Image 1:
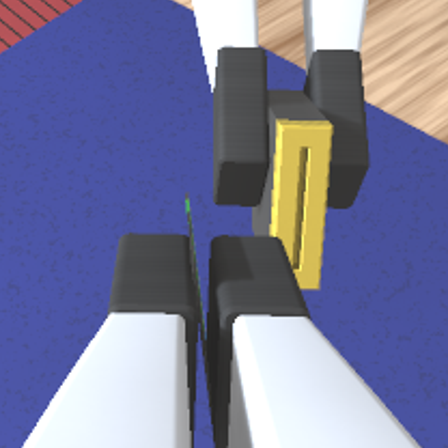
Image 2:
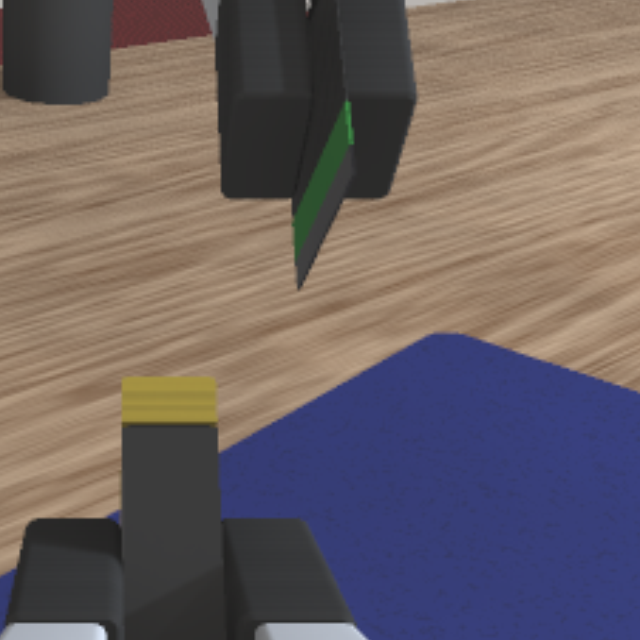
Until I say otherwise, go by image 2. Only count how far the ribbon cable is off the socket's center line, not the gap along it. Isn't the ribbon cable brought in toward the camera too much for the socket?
No
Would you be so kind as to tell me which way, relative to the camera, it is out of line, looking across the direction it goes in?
Away from the camera
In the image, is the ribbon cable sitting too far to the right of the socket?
Yes
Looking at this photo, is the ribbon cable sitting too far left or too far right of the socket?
It's sitting too far right.
